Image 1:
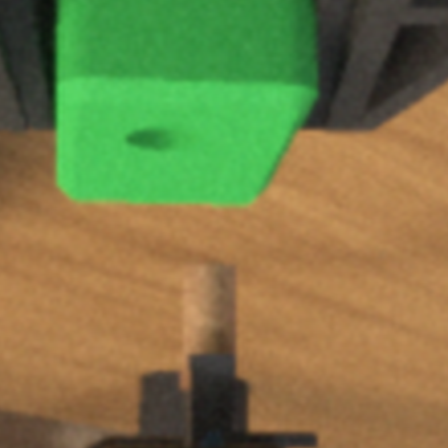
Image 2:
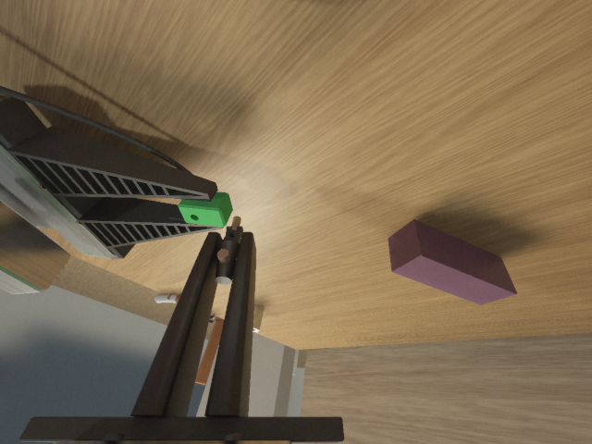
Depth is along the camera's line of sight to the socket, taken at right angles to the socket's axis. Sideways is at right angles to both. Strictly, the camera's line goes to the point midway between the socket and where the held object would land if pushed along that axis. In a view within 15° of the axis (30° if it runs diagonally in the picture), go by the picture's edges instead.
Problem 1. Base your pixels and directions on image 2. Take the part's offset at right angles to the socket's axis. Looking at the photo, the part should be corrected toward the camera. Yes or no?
No

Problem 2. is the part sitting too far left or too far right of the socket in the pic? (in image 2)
too far right

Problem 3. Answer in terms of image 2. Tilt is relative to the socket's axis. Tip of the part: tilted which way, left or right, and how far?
7° to the left

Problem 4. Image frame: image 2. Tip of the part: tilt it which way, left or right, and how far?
7° to the right

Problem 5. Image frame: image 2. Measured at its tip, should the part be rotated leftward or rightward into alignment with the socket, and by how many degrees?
Rightward, 7°
